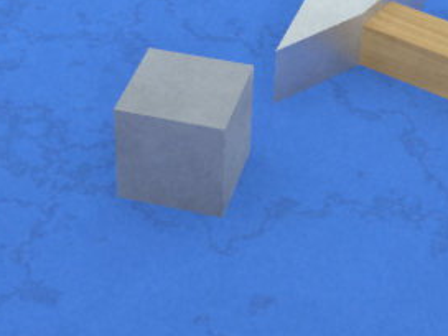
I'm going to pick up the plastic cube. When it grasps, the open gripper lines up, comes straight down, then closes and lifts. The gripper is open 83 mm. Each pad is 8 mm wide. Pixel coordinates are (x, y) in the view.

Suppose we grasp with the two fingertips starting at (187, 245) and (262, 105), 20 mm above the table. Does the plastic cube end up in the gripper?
No
